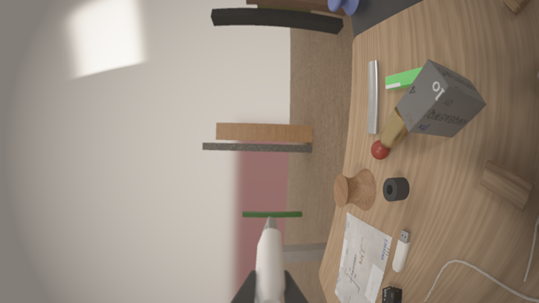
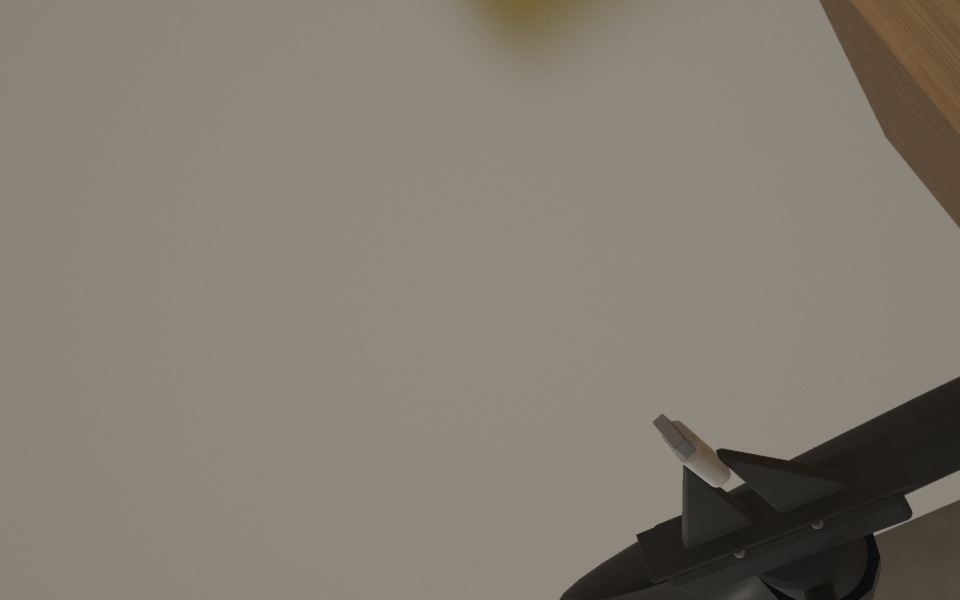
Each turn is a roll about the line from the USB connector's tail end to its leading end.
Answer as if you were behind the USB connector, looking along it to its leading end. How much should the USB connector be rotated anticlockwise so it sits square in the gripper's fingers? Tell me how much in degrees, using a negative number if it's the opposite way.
+18
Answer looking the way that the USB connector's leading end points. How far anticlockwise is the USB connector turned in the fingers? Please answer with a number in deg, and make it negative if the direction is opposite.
-18
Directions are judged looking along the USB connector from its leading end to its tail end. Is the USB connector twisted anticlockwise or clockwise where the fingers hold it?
anticlockwise
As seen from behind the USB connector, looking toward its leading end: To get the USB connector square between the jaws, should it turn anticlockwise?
yes
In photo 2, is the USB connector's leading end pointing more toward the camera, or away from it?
toward
